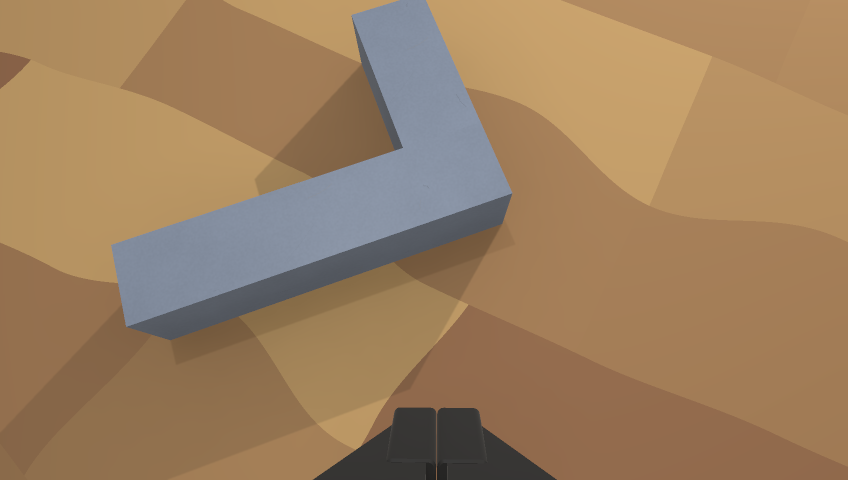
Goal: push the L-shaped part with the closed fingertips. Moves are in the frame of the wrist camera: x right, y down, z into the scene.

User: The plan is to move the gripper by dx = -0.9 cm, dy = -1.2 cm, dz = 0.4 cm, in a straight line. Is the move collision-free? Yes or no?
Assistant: Yes

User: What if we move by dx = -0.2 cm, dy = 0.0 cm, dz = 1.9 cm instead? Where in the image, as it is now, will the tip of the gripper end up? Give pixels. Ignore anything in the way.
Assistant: (427, 406)

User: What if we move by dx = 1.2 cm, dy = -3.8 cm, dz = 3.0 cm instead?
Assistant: (473, 272)

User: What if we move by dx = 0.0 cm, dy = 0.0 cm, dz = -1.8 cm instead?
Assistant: (438, 458)

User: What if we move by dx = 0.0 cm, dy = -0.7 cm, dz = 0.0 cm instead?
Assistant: (436, 402)
